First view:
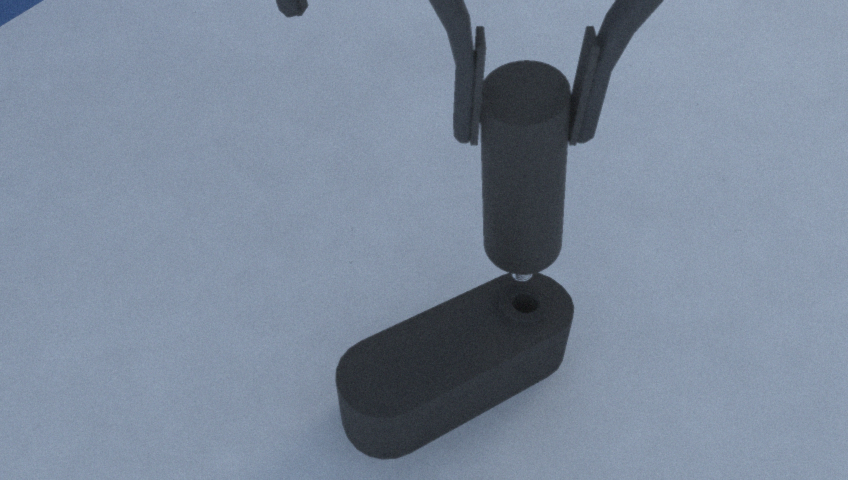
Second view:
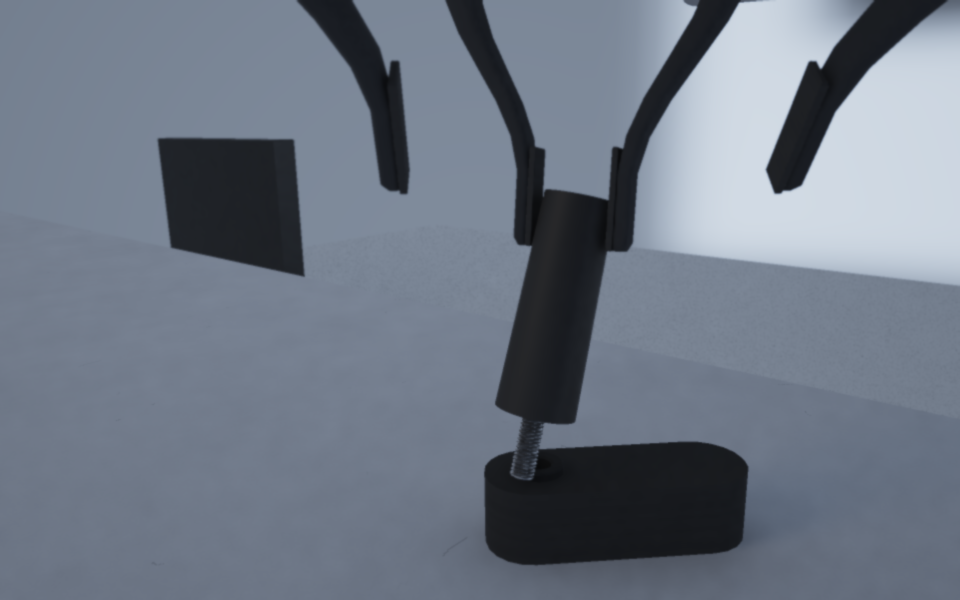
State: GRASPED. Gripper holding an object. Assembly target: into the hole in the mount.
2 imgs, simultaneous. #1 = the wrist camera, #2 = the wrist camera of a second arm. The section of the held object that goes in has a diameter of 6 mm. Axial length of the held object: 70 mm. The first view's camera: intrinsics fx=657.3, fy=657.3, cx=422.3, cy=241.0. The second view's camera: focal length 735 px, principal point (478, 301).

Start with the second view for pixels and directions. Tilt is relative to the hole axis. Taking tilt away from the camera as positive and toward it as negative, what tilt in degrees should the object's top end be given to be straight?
-10°
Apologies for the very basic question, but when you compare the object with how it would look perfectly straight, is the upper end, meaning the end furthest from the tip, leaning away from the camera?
Yes
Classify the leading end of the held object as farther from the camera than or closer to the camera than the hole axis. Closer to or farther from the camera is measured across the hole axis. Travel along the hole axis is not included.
Closer
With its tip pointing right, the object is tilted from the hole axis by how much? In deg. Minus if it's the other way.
-12
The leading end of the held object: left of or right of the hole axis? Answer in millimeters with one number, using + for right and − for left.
-4.1
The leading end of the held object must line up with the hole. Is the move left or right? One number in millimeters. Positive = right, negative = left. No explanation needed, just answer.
4.1
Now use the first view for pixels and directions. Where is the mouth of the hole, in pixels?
(524, 302)
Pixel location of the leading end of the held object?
(521, 272)
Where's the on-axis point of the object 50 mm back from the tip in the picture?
(523, 157)
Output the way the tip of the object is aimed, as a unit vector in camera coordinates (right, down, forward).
[0.12, 0.54, 0.84]
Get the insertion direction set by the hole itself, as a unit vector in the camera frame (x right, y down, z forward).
[0.00, 0.73, 0.68]
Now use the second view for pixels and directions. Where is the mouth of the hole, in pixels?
(537, 462)
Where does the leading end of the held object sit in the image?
(521, 475)
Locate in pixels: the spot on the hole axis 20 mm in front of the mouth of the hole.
(538, 389)
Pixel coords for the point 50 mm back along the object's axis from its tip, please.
(563, 277)
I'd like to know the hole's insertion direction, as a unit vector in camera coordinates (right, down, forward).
[0.02, 0.97, 0.25]
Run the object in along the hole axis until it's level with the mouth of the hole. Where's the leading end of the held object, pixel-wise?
(521, 479)
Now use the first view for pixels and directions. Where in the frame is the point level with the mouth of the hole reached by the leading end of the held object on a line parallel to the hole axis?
(521, 274)
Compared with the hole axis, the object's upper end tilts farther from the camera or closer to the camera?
Closer
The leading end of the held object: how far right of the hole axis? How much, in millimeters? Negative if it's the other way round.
-2.0
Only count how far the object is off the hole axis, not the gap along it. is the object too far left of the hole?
yes
